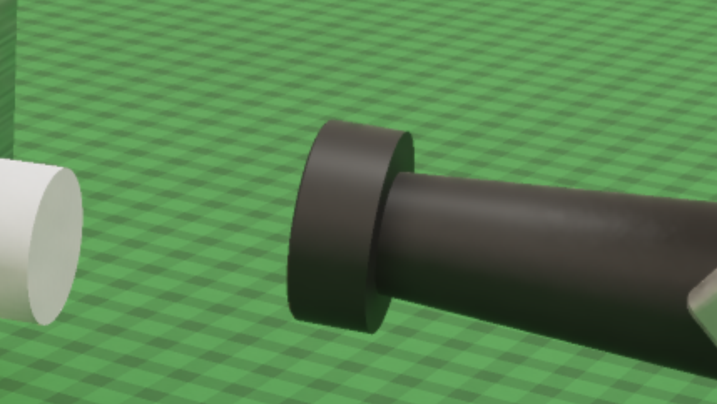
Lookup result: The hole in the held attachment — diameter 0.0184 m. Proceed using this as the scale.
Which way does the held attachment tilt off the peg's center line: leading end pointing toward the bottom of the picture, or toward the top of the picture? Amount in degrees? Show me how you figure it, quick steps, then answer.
Leading end at (313, 219)
30 mm back along its center line: (600, 269)
If it were straight, that would be at (601, 260)
The difference has a component of 8.7 px toward the bottom of the picture
At about 9.91 px/mm, that's 8.7 / 9.91 = 0.9 mm
Its rear end leans asin(0.9 / 30) = 2° that way, so its leading end points toward the top of the picture
Final answer: 2° up
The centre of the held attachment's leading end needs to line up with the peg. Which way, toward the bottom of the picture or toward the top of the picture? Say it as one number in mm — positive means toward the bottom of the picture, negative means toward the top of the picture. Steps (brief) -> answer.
Leading end at (313, 219), peg at (55, 246)
Gap along the axis ≈ 27.3 mm
Pushed straight on, it lands at (65, 184)
Its miss has a component of 63.4 px toward the top of the picture
Scale that way ≈ 9.34 px/mm
Offset = 63.4 / 9.34 = 6.8 mm
Final answer: 6.8
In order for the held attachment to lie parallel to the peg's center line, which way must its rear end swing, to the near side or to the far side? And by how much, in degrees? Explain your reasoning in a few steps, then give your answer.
If it were straight, the held attachment would be seen about 78° from end-on
It's seen about 78° from end-on
Its rear end leans 78 - 78 = 0°
Final answer: 0°
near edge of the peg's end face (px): (29, 244)
